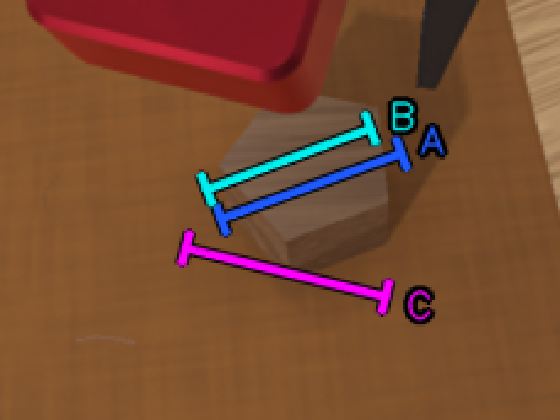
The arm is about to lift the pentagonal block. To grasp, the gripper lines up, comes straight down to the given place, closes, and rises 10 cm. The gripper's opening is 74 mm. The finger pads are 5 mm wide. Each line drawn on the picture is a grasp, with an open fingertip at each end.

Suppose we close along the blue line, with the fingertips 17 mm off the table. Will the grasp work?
Yes
